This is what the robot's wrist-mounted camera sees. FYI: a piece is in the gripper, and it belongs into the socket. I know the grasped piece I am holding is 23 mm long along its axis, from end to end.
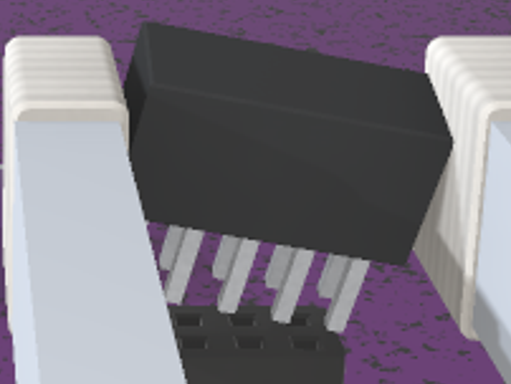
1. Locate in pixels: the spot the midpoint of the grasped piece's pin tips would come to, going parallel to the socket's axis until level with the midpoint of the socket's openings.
(221, 329)
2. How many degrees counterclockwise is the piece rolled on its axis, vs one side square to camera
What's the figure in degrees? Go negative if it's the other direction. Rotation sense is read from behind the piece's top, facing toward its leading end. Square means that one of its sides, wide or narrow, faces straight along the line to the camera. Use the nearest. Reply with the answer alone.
16.1
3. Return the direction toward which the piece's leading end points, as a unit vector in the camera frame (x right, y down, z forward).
[-0.20, 0.82, 0.54]
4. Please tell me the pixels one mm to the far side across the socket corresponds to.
4.4
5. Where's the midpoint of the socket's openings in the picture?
(191, 330)
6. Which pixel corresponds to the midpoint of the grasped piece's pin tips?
(223, 290)
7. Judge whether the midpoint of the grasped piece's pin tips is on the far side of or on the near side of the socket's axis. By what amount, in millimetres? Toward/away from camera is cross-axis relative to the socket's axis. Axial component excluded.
far side, 0.6 mm
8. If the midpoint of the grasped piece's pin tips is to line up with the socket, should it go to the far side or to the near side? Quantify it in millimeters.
near side, 0.6 mm
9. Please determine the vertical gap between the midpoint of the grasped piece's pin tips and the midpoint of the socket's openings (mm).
3.9 mm
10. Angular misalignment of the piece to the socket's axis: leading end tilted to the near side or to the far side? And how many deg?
far side, 12.0°
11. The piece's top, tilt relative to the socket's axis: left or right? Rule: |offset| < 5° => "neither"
right
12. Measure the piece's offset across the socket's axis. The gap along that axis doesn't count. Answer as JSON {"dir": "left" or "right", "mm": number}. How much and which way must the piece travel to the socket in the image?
{"dir": "left", "mm": 2.7}
